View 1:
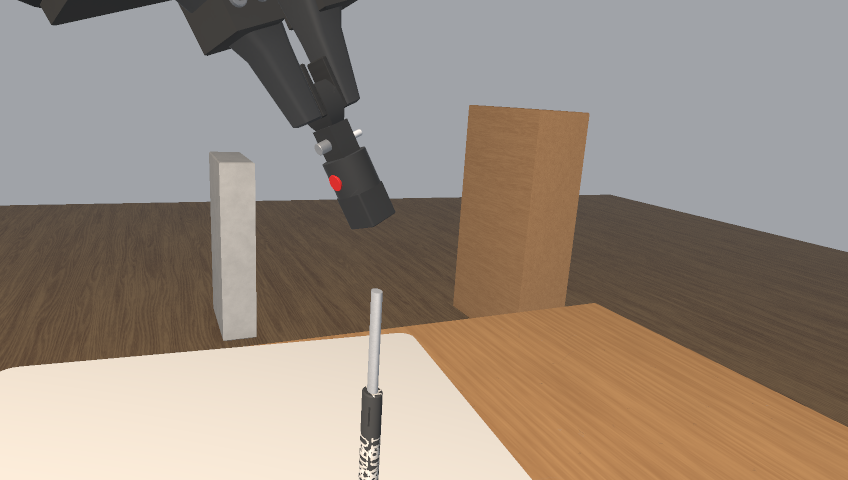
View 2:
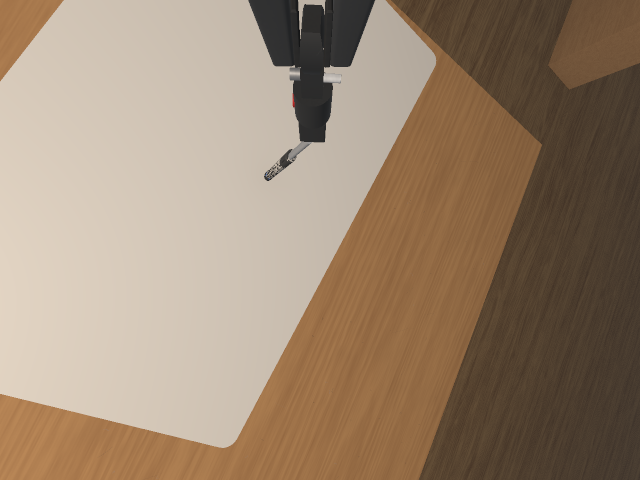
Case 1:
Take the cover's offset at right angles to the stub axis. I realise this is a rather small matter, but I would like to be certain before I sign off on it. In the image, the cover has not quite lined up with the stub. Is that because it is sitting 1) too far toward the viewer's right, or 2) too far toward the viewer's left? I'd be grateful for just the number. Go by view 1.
2
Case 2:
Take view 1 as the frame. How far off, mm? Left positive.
2 mm
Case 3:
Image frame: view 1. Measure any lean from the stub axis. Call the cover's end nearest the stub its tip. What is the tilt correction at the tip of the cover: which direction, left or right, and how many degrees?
Left, 26°
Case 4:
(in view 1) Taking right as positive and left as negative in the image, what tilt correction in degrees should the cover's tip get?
-26°
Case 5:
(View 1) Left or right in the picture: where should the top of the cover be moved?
Right
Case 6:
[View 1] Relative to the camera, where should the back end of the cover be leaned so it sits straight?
Away from the camera
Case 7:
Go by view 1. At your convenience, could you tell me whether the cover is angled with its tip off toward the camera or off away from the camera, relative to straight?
Away
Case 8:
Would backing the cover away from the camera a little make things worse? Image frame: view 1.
No
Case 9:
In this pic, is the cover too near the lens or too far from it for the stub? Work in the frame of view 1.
Too near
